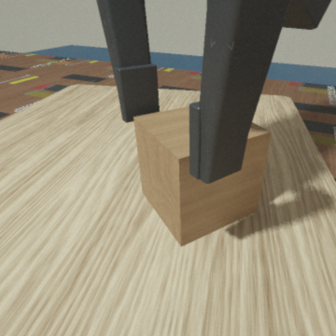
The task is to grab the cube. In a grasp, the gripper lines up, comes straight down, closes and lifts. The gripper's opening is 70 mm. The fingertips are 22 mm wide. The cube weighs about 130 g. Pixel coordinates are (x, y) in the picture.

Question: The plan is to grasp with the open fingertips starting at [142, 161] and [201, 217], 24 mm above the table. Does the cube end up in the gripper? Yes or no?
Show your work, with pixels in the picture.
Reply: Way in: clear.
The fingers overlap it by 36 mm from their tips.
Width at the pads: 60 mm
Once gripped, the pads press on it head-on.
Weight: about 130 g
Center of mass: [198, 166], 25 mm horizontally from the middle of where it's gripped
The pads can hold that.
Answer: Yes
